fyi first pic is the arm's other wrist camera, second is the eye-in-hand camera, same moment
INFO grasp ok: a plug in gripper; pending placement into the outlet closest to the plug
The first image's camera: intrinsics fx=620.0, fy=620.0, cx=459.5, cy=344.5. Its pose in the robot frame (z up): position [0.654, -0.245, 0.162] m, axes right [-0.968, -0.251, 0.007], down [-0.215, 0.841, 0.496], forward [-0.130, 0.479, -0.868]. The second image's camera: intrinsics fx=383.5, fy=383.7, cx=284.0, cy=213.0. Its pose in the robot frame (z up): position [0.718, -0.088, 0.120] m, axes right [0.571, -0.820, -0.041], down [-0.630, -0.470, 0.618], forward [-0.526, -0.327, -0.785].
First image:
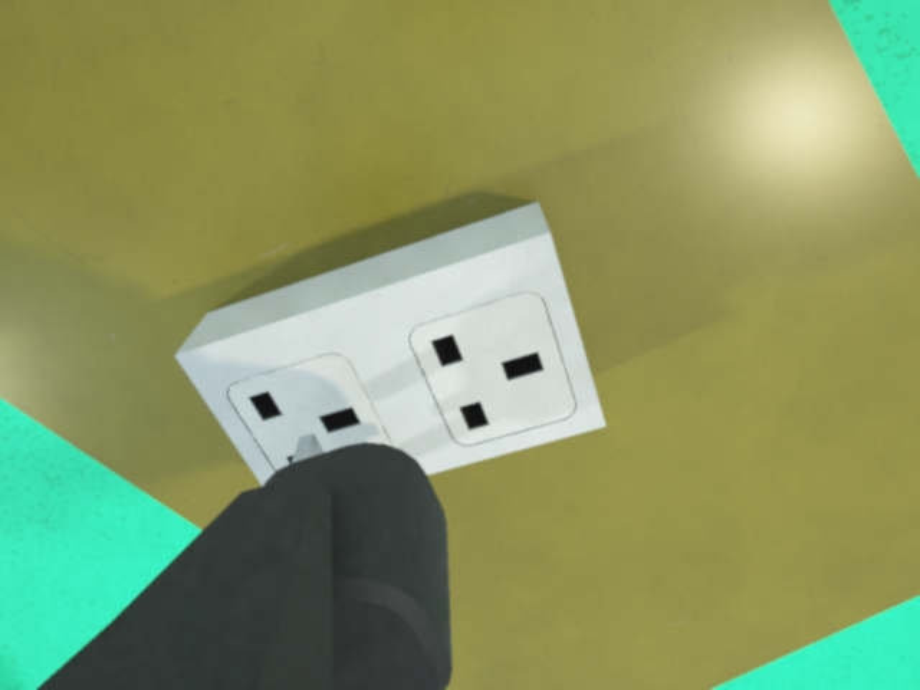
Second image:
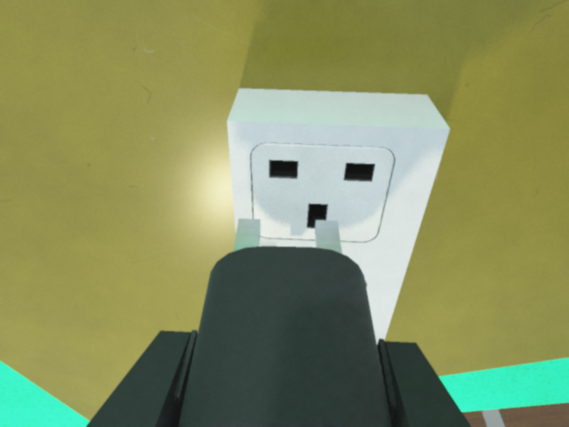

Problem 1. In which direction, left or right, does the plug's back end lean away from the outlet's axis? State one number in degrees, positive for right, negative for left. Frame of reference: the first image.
1.4
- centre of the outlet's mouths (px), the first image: [315, 427]
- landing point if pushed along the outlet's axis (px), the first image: [367, 440]
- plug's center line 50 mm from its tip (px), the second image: [284, 420]
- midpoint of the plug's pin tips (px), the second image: [287, 246]
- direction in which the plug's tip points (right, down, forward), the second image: [0.02, -0.66, 0.75]
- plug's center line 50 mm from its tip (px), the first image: [338, 625]
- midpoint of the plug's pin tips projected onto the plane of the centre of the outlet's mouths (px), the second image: [288, 225]
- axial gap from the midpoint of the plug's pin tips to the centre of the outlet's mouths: 9.9 mm
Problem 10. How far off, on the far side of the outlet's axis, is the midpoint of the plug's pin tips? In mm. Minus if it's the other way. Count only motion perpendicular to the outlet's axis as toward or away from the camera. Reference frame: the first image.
0.5
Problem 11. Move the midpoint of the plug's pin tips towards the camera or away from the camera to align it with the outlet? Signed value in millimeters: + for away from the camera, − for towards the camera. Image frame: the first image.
-0.5
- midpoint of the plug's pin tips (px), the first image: [362, 464]
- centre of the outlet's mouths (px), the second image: [318, 197]
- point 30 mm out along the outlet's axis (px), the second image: [322, 269]
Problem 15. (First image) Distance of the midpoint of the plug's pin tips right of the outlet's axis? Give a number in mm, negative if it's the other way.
14.8
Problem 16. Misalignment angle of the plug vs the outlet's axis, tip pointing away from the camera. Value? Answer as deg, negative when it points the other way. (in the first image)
2.9
